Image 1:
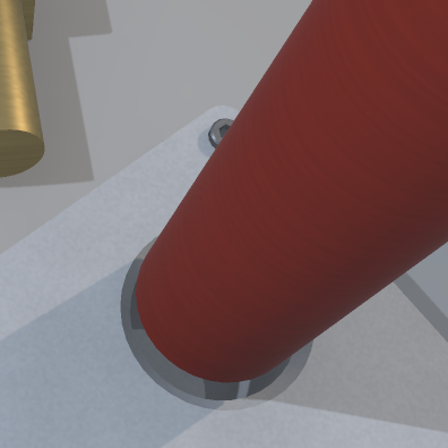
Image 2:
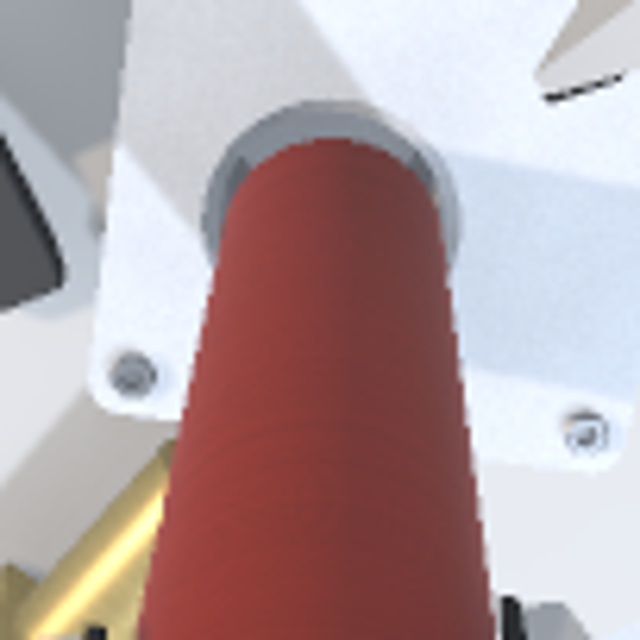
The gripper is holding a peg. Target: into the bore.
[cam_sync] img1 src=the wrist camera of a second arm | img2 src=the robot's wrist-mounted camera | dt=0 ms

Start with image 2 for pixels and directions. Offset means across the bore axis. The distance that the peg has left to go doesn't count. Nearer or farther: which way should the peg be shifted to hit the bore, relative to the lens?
Nearer
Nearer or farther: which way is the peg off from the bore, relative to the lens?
Farther
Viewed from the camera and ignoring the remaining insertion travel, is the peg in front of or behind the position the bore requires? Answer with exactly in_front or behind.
behind
